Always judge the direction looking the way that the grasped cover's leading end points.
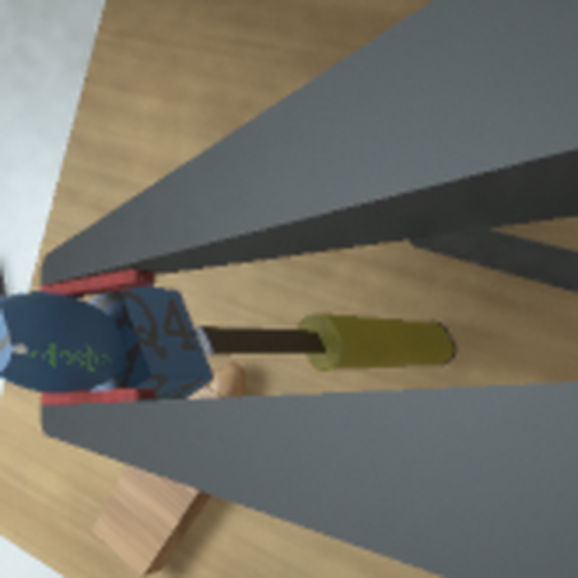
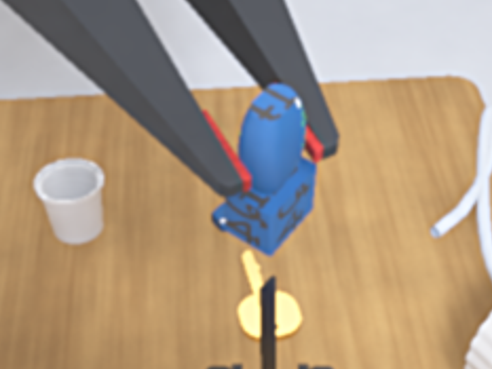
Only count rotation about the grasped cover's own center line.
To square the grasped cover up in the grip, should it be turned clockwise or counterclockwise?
clockwise
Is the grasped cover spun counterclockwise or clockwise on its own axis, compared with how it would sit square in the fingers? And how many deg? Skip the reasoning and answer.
counterclockwise, 26°
